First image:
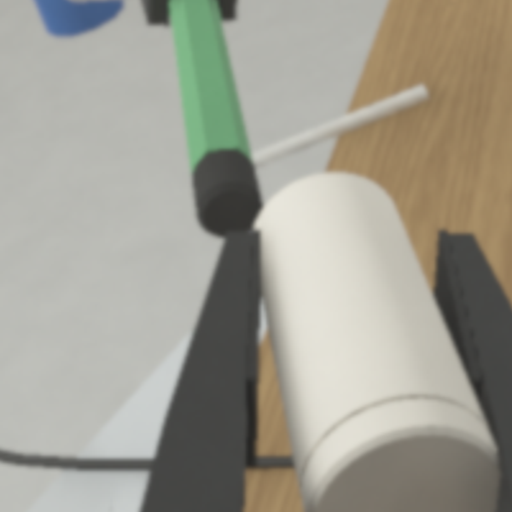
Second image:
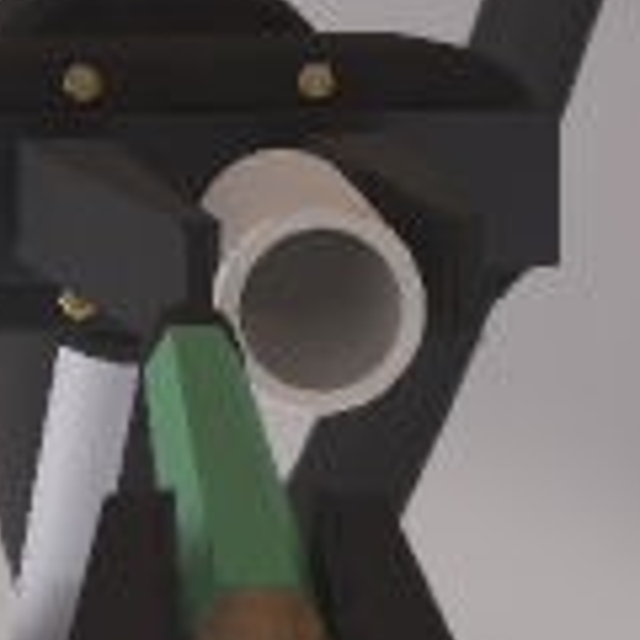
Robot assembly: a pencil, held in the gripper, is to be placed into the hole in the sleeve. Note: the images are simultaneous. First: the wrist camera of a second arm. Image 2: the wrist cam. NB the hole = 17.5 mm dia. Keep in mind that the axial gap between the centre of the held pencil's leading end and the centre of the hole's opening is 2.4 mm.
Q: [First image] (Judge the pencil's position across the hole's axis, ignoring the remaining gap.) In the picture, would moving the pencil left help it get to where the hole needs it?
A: No

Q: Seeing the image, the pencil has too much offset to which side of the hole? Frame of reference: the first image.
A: The left

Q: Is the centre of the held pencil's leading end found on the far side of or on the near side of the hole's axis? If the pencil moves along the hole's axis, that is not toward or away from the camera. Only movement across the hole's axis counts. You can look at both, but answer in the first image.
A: near side

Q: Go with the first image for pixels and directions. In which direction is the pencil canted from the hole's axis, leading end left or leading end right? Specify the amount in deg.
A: 0 degrees
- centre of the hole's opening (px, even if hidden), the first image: (325, 234)
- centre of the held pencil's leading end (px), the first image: (230, 214)
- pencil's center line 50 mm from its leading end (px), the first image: (202, 57)
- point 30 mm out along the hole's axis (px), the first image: (293, 128)
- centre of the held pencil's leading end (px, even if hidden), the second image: (189, 346)
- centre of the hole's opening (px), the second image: (320, 309)
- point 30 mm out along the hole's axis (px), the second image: (355, 373)
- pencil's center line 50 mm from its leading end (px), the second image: (218, 477)
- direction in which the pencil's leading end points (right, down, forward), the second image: [-0.06, -0.03, 1.00]
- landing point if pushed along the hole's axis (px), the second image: (188, 341)
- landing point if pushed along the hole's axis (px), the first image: (232, 223)

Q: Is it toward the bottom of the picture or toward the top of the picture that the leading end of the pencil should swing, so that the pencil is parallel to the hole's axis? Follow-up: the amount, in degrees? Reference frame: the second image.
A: 0 degrees
